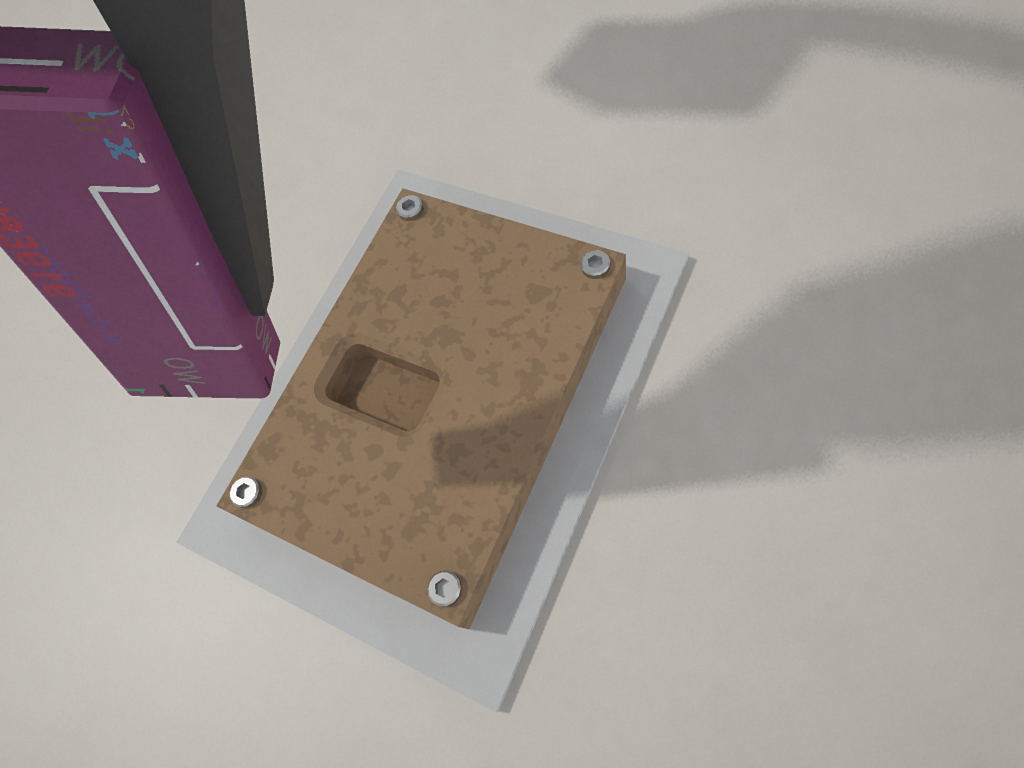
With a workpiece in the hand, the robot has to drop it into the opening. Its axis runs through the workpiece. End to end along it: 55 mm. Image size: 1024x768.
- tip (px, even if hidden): [207, 368]
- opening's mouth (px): [379, 382]
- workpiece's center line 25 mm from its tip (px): [144, 267]
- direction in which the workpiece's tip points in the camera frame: [-0.05, 0.51, 0.86]
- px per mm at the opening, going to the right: 4.1
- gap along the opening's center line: 47.5 mm
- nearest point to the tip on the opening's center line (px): [286, 277]
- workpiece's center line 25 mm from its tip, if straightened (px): [99, 292]
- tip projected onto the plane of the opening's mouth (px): [325, 451]
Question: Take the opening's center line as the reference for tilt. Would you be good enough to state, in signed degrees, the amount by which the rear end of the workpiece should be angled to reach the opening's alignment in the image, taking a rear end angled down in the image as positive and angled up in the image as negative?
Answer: +8°
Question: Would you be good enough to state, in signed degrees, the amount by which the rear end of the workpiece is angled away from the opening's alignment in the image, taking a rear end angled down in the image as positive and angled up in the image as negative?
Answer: -8°
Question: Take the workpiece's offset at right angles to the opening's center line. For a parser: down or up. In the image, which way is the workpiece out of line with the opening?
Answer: down
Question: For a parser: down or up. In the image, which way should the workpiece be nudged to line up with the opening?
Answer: up
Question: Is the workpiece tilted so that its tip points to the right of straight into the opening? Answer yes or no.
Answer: no
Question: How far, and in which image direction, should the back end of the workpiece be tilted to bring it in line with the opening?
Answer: 12° to the left
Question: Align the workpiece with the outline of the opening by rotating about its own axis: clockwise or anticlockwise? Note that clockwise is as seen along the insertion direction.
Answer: clockwise
